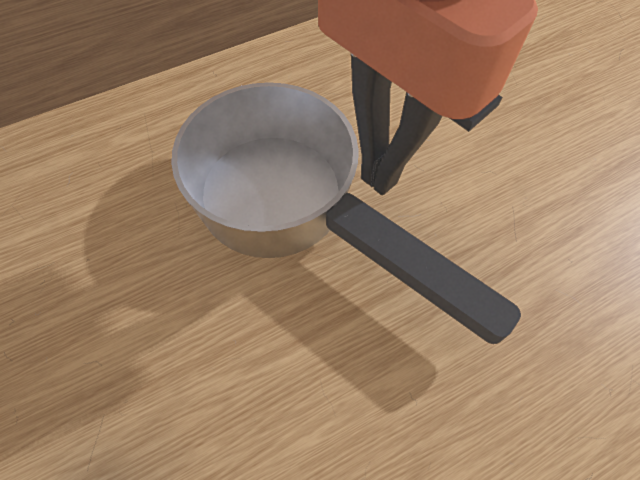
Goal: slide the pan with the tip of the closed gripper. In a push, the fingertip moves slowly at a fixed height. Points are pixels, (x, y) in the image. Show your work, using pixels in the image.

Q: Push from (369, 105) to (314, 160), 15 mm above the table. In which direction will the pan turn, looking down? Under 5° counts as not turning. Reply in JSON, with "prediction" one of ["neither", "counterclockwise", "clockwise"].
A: Center of mass: (280, 185)
Looking along the push, its line passes 2 mm left of the center of mass.
That leaves almost no lever to turn it.
Answer: {"prediction": "neither"}
